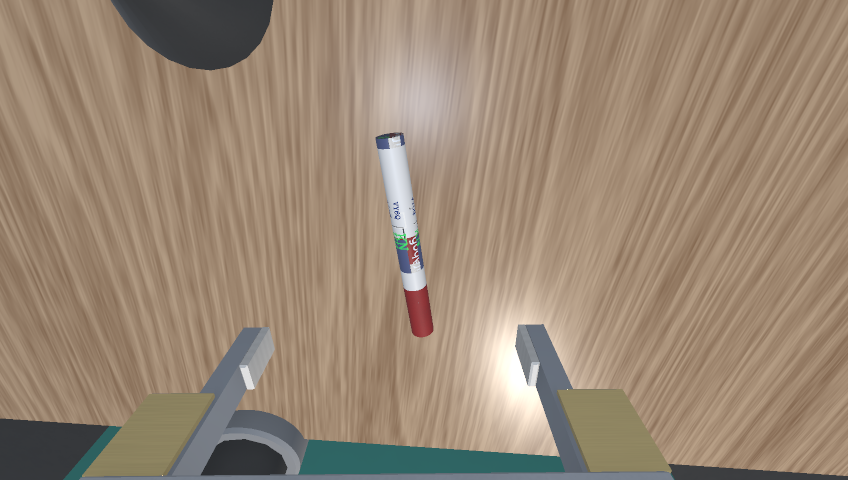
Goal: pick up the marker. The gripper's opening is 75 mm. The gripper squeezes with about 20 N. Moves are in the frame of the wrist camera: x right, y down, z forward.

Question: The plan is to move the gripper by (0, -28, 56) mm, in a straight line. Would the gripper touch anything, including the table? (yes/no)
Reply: no

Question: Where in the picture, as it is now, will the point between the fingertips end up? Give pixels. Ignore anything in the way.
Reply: (404, 243)

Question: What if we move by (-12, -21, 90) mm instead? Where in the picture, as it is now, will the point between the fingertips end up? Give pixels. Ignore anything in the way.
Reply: (385, 255)

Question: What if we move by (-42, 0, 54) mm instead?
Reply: (312, 304)

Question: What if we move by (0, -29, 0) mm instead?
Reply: (394, 242)

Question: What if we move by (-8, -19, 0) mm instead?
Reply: (368, 274)

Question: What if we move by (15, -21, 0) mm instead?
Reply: (442, 267)

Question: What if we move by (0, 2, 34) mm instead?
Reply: (401, 319)

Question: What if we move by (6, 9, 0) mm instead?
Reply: (412, 363)

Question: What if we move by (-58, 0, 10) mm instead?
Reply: (224, 327)
